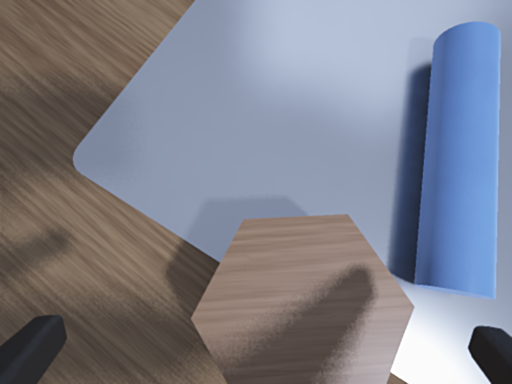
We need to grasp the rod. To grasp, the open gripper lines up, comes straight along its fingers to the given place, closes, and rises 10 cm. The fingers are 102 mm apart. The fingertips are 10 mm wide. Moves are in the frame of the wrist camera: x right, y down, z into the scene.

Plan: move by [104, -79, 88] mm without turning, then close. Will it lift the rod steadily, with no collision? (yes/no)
yes

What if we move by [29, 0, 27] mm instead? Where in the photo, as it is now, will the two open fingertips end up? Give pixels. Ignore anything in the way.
[199, 294] and [504, 302]

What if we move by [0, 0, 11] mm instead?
[87, 311] and [445, 321]
